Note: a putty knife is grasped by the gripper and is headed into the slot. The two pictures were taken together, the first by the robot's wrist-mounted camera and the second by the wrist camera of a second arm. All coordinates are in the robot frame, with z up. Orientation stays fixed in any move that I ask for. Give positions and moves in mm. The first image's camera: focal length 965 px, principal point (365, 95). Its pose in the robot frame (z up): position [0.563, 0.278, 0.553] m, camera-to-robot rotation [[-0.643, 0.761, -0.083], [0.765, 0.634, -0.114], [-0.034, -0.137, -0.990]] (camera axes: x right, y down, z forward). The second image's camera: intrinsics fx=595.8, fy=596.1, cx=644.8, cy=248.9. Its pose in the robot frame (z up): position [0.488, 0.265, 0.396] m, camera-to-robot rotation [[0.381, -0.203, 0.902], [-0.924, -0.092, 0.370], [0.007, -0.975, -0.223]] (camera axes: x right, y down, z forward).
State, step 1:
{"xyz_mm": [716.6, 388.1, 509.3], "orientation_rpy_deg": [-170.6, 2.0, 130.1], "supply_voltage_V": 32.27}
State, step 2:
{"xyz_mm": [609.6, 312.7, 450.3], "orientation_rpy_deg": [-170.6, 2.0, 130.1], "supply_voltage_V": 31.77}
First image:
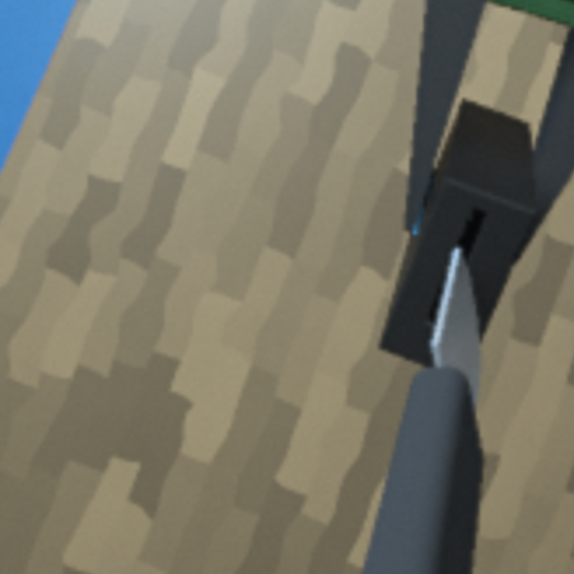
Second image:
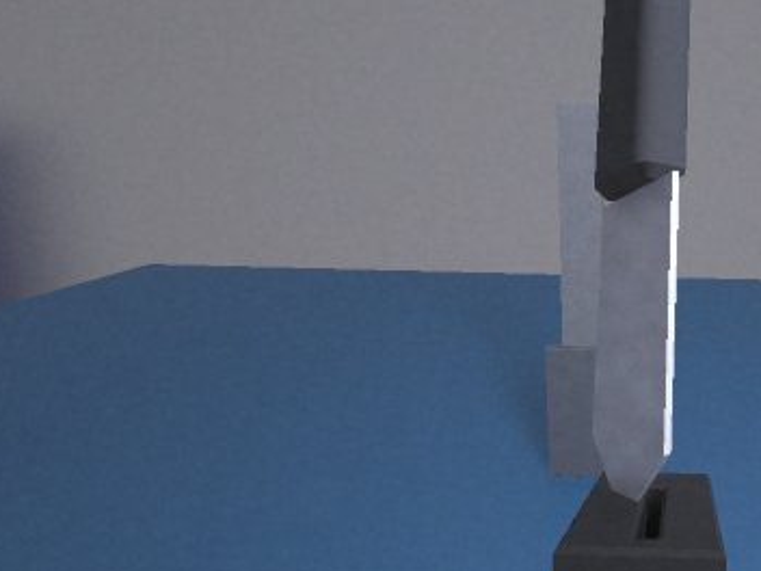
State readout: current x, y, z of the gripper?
[609.6, 312.7, 450.3]
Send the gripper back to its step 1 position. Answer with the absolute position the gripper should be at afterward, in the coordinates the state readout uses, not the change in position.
[716.6, 388.1, 509.3]
